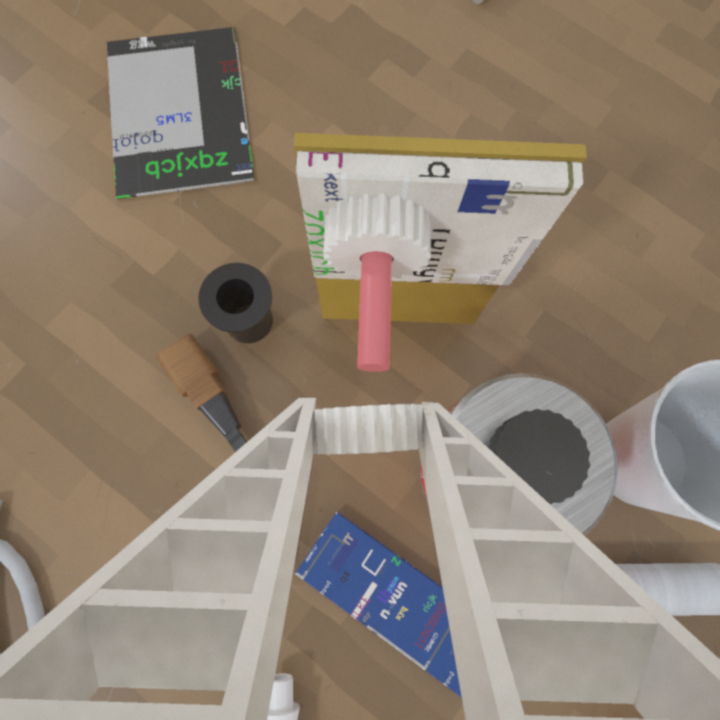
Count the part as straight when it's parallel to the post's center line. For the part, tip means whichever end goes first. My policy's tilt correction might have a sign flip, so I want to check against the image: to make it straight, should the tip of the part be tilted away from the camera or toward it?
The tip should be tilted away from the camera.

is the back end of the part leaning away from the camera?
yes

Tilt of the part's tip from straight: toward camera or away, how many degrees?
Toward, 7.7°

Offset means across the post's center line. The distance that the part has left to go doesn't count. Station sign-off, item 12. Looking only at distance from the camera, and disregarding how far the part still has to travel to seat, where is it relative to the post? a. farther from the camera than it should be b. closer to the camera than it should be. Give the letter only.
a

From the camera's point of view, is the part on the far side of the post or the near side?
The far side

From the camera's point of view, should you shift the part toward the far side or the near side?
The near side

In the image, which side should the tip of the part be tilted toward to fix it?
Right

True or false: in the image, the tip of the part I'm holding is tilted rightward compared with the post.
False

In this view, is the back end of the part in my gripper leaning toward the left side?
No

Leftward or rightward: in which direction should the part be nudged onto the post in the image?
Rightward
